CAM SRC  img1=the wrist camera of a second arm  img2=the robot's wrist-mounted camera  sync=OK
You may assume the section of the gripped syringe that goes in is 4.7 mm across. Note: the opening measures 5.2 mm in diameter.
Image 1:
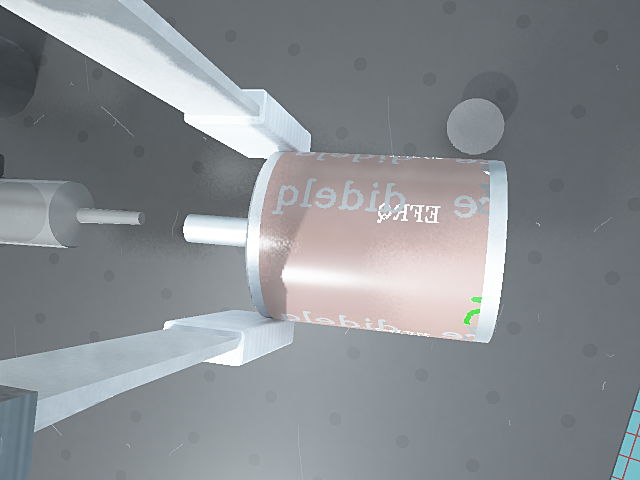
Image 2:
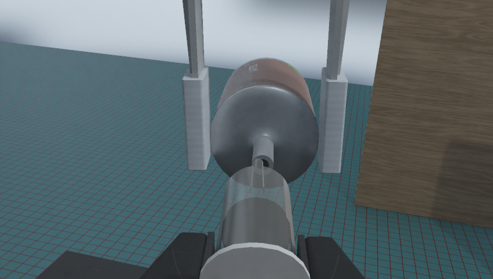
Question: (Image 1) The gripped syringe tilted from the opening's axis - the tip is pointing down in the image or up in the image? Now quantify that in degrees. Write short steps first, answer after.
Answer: Tip at (141, 218)
30 mm back along its center line: (56, 213)
If it were straight, that would be at (54, 211)
The difference has a component of 2.1 px down in the image
At about 3.2 px/mm, that's 2.1 / 3.2 = 0.7 mm
Its tail end leans asin(0.7 / 30) = 1° that way, so its tip points up in the image
Answer: 1° up

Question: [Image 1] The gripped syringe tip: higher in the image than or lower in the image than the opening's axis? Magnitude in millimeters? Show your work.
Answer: Tip at (141, 218), opening at (190, 228)
Gap along the axis ≈ 12.7 mm
Pushed straight in, it lands at (180, 221)
Its miss has a component of 5.9 px up in the image
Scale that way ≈ 3.32 px/mm
Offset = 5.9 / 3.32 = 1.8 mm
Answer: 1.8 mm higher

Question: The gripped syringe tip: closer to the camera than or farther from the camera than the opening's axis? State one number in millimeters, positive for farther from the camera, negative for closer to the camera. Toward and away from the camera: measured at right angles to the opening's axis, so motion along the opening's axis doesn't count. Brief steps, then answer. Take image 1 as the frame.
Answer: Image 1: tip at (141, 218), opening at (190, 228)
Image 2: tip at (258, 163), opening at (262, 165)
Let g be the gap along the axis, d the offset away from image 1's camera, and s the offset downward in image 1
s ≈ -1.8 mm
In image 1 it looks 14.3 mm out along the axis: 0.9 g - 0.44 d = 14.3
In image 2 it looks -0.7 mm out along the axis: 0.41 g + 0.91 d + 0.01 s = -0.7
Solving: g = 12.7 mm, d = -6.5 mm
Answer: -6.5

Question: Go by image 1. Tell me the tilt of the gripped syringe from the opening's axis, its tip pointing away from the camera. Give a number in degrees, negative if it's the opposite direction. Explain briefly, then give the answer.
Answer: Tip at (141, 218)
30 mm back along its center line: (56, 213)
If it were straight, that would be at (54, 211)
The difference has a component of 1.6 px farther from the camera
At about 2.27 px/mm, that's 1.6 / 2.27 = 0.7 mm
Its tail end leans asin(0.7 / 30) = 1° that way, so its tip points closer to the camera
Answer: -1
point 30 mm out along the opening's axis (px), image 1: (103, 221)
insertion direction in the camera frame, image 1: [0.98, 0.08, -0.21]
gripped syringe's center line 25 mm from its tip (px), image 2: (257, 196)
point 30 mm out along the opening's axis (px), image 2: (260, 201)
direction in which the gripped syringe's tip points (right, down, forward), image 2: [0.03, -0.38, 0.92]
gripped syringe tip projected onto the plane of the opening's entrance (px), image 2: (259, 149)
